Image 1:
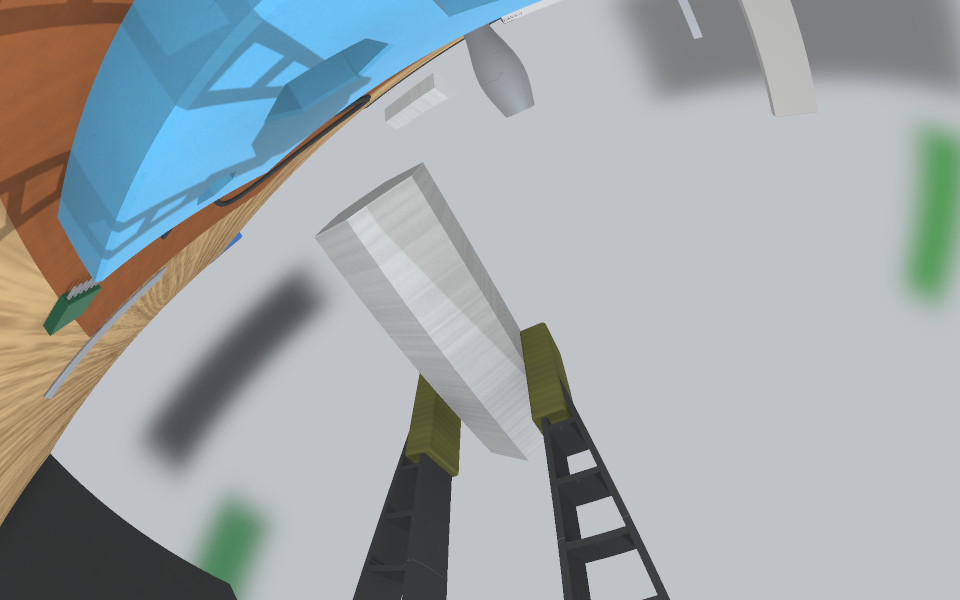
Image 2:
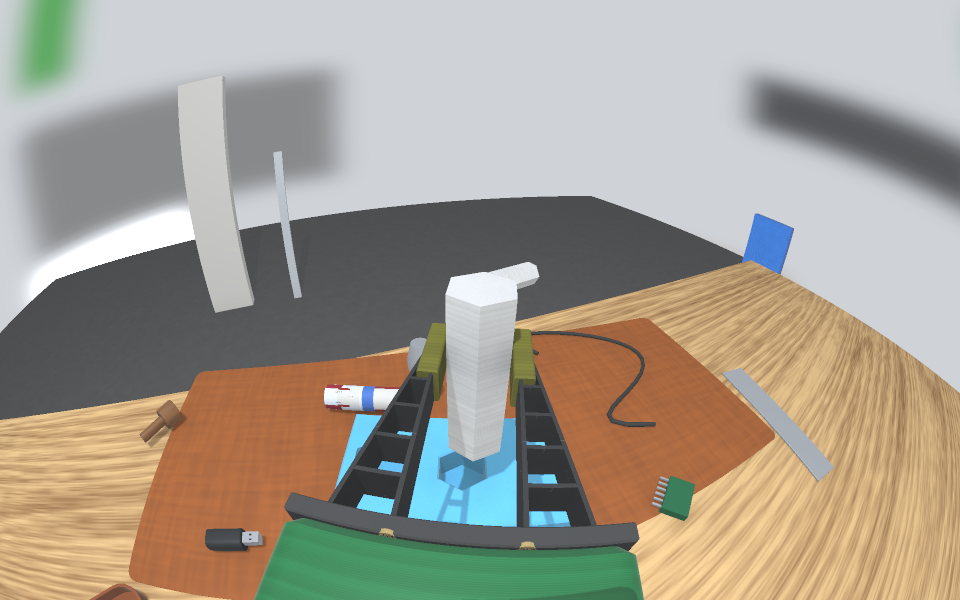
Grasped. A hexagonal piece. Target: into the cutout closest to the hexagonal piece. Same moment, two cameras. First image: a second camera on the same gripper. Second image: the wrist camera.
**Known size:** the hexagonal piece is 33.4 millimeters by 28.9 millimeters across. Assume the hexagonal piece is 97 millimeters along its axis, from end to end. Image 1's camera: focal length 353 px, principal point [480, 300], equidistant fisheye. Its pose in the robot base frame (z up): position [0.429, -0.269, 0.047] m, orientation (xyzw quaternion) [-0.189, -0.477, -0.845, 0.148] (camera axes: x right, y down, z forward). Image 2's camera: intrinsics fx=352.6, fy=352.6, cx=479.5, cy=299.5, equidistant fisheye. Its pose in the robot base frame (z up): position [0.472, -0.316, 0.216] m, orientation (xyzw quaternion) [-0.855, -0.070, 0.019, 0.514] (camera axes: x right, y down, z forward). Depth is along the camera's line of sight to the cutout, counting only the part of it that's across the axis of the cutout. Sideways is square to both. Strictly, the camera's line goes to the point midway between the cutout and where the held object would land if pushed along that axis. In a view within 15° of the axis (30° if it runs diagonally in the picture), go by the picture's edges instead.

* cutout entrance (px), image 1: [328, 80]
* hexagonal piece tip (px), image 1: [368, 197]
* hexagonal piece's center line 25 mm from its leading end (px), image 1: [420, 275]
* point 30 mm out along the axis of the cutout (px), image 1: [391, 182]
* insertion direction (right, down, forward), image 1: [-0.46, -0.75, -0.47]
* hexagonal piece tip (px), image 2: [475, 438]
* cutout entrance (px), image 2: [462, 467]
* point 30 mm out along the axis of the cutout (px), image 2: [462, 438]
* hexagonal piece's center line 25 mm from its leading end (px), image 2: [476, 409]
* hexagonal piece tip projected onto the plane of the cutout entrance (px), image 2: [473, 467]
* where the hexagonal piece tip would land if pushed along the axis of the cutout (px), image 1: [306, 98]

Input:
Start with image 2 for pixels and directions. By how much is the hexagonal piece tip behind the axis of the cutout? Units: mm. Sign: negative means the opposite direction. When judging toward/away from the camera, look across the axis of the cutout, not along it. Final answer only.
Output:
0

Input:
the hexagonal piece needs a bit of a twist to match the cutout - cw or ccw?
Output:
ccw

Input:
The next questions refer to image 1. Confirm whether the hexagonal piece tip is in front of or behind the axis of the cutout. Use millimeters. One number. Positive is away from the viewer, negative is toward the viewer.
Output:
3

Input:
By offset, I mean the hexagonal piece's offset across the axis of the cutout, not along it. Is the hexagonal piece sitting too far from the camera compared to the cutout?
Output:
Yes
